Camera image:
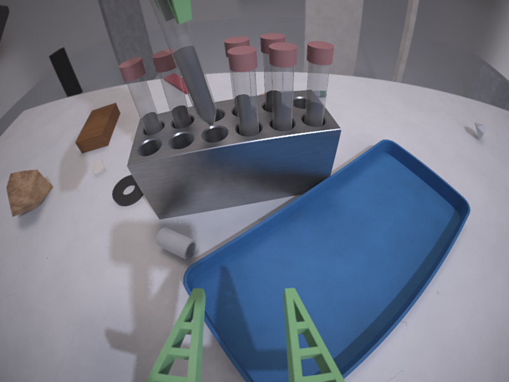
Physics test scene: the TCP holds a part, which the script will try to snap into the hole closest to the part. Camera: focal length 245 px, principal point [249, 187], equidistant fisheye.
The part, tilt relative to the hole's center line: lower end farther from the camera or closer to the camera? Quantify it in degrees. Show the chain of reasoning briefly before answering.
If it were straight, the part would be seen about 56° from end-on
It's seen about 50° from end-on
Its back end leans 56 - 50 = 6° closer to the camera, so its lower end points farther from the camera
Answer: Farther, 6°
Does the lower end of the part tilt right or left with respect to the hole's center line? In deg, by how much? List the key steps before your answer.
Lower end at [211, 124]
50 mm back along its center line: [187, 61]
If it were straight, that would be at [198, 54]
The difference has a component of 11.1 px left
At about 1.82 px/mm, that's 11.1 / 1.82 = 6.1 mm
Its back end leans asin(6.1 / 50) = 7° that way, so its lower end points right
Answer: Right, 7°
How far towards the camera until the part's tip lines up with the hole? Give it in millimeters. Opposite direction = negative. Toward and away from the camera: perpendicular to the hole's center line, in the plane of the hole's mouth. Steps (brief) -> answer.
Lower end at [211, 124], hole at [214, 133]
Gap along the axis ≈ 8.2 mm
Pushed straight in, it lands at [213, 134]
Its miss has a component of 0.3 px closer to the camera
Scale that way ≈ 0.85 px/mm
Offset = 0.3 / 0.85 = 0.4 mm
Answer: -0.4
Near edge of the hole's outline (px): [216, 141]
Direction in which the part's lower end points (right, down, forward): [0.16, 0.52, 0.84]
